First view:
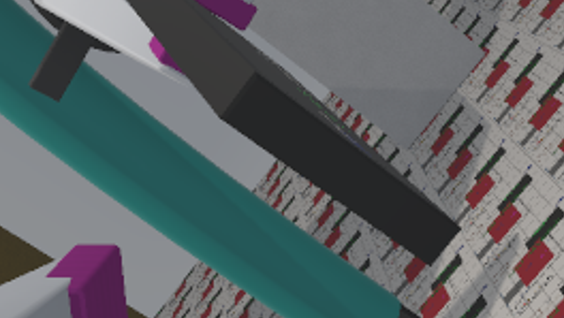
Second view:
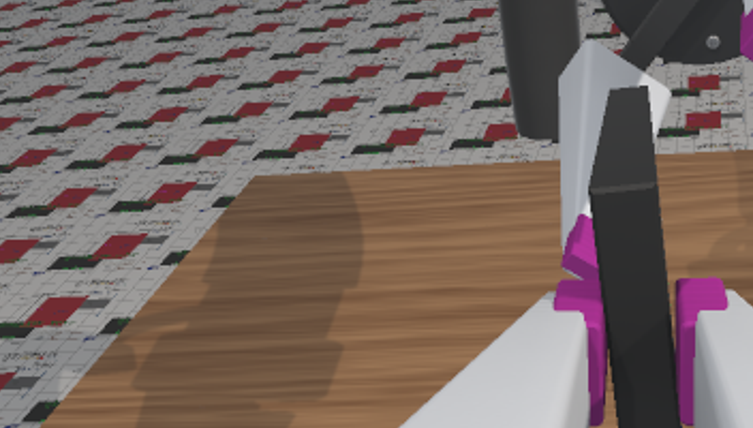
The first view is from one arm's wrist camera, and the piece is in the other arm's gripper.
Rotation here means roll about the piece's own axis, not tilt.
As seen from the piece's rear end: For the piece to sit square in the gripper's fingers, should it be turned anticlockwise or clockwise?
clockwise
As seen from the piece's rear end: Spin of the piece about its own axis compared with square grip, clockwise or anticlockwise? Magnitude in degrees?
anticlockwise, 5°
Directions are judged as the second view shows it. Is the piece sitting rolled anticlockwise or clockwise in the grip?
anticlockwise
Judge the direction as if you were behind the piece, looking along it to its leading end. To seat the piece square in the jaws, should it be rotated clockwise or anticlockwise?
clockwise
